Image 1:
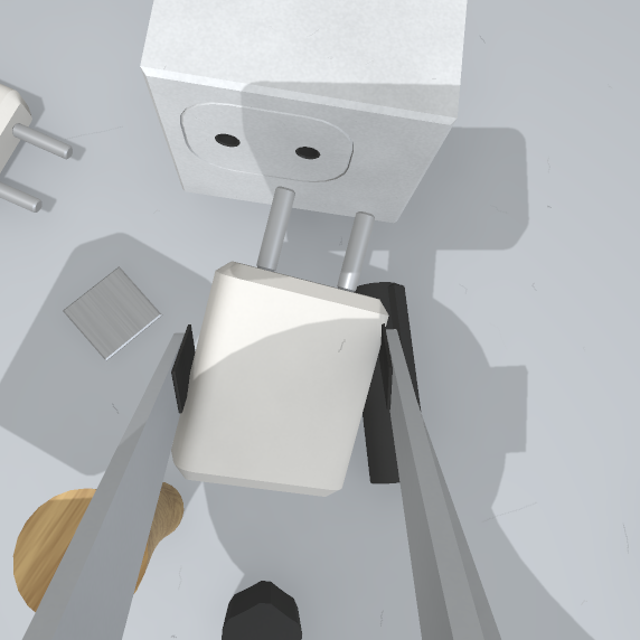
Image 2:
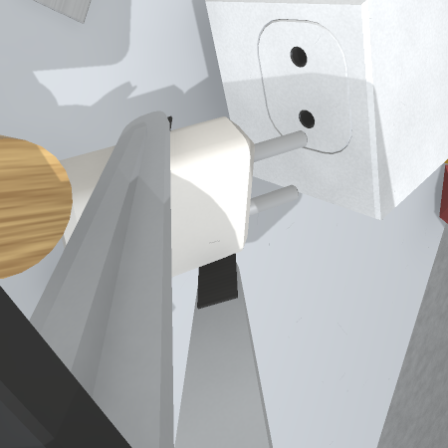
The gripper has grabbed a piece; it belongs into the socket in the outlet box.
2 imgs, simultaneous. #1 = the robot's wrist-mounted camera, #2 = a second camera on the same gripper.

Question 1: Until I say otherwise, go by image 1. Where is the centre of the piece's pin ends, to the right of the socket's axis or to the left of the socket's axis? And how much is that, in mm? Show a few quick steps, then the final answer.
Tip at (327, 201), socket at (267, 146)
Gap along the axis ≈ 15.0 mm
Pushed straight in, it lands at (335, 138)
Its miss has a component of 65.6 px to the right
Scale that way ≈ 4.38 px/mm
Offset = 65.6 / 4.38 = 15.0 mm
Answer: Right, 15.0 mm
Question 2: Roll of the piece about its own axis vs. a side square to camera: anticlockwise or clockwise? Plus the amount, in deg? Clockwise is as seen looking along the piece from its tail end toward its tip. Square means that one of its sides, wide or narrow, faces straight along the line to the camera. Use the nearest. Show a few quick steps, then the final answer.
Across its tip, its midline runs from (276, 185) to (374, 215)
Square to the camera, that would run from (275, 187) to (378, 215)
So it's rolled about 17° clockwise
Answer: Clockwise, 17°
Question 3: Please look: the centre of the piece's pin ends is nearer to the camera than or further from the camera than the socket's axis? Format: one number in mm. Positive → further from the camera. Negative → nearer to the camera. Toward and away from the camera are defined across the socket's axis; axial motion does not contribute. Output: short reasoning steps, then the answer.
Image 1: tip at (327, 201), socket at (267, 146)
Image 2: tip at (299, 166), socket at (302, 89)
Let g be the gap along the axis, d the offset away from image 1's camera, and s the offset to the right in image 1
s ≈ 15.0 mm
In image 1 it looks 8.9 mm out along the axis: 0.89 g + 0.46 d - 0.03 s = 8.9
In image 2 it looks 17.4 mm across the axis (down is positive): -0.53 d + 0.85 s = 17.4
Solving: g = 15.0 mm, d = -8.8 mm
Answer: -8.8
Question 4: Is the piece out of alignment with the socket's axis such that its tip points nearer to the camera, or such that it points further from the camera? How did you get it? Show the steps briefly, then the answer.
If it were straight, the piece would be seen about 67° from end-on
It's seen about 83° from end-on
Its tail end leans 83 - 67 = 16° further from the camera, so its tip points nearer to the camera
Answer: Nearer
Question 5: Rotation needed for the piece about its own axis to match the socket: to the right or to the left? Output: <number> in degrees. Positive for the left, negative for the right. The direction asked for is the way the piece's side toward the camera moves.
16
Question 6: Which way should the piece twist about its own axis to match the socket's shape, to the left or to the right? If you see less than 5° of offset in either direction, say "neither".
Left
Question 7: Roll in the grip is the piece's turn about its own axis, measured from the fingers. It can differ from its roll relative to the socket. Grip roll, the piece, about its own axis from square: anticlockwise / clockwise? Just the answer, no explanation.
Clockwise
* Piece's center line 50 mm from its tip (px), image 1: (270, 420)
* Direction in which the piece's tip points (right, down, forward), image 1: [0.25, -0.96, -0.08]
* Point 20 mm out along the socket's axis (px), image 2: (254, 117)
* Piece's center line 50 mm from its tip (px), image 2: (123, 223)
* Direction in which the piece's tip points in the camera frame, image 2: [0.89, -0.28, 0.35]
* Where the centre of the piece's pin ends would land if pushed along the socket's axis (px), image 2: (332, 142)
